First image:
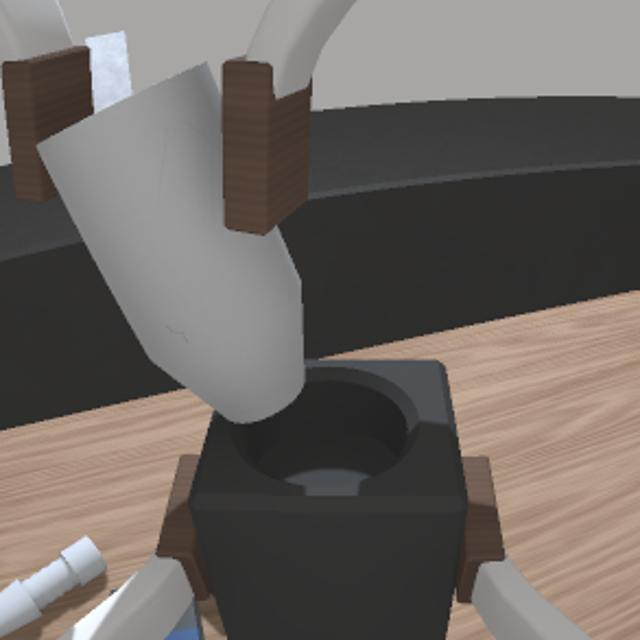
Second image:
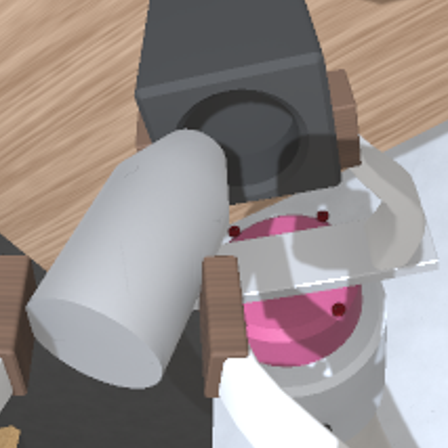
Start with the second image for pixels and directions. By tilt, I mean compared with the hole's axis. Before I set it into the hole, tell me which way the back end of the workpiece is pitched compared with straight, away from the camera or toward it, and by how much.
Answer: Away from the camera by 2.3°

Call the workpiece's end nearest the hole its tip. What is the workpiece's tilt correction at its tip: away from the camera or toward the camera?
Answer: The tip needs 2.3° away from the camera.

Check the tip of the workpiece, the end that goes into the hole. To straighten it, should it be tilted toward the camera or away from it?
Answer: Away from it

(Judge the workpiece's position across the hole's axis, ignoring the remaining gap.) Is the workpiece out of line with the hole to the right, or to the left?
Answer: left

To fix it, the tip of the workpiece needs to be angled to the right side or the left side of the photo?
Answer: It needs to be angled to the left side.
